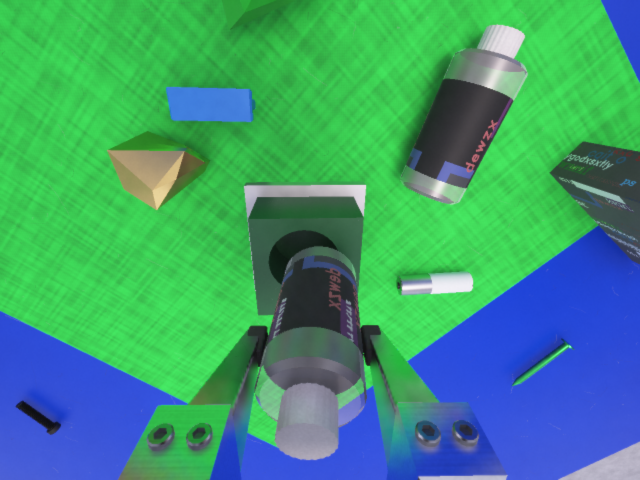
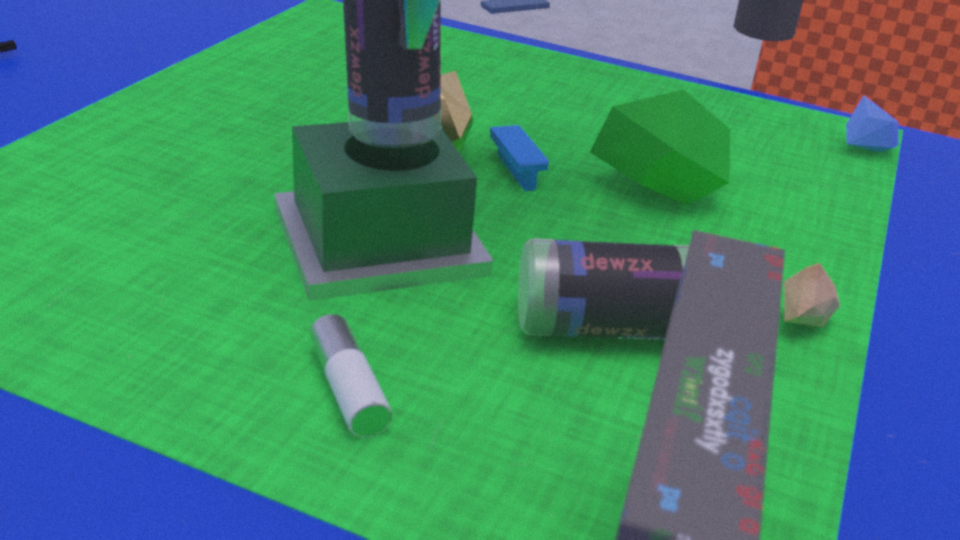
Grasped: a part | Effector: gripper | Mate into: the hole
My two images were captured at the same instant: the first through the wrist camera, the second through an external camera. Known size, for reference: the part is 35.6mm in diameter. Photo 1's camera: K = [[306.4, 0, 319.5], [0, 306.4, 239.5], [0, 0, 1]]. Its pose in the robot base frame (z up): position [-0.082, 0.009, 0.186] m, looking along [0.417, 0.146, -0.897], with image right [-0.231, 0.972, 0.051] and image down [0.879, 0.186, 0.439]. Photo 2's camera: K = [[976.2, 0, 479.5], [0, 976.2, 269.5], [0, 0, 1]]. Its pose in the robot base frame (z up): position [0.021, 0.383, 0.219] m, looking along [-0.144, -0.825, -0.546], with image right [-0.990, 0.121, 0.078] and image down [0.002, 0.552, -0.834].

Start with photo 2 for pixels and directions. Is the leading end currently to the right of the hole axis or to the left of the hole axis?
right

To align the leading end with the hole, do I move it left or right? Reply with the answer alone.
left

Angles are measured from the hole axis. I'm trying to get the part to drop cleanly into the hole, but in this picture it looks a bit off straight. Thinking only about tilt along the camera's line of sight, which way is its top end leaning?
Away from the camera

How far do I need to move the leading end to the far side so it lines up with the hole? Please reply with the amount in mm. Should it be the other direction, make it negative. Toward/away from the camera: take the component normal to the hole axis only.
8.0

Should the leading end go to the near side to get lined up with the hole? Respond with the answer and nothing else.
no
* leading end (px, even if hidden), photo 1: (320, 275)
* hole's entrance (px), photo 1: (304, 262)
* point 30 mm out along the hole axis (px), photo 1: (304, 296)
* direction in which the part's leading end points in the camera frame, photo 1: [0.05, -0.47, 0.88]
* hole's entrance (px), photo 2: (392, 148)
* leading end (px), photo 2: (395, 132)
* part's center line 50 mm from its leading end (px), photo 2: (391, 3)
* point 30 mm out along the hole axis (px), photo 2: (394, 78)
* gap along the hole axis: 10.8 mm
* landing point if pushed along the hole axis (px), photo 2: (394, 157)
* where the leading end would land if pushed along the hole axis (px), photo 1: (319, 264)
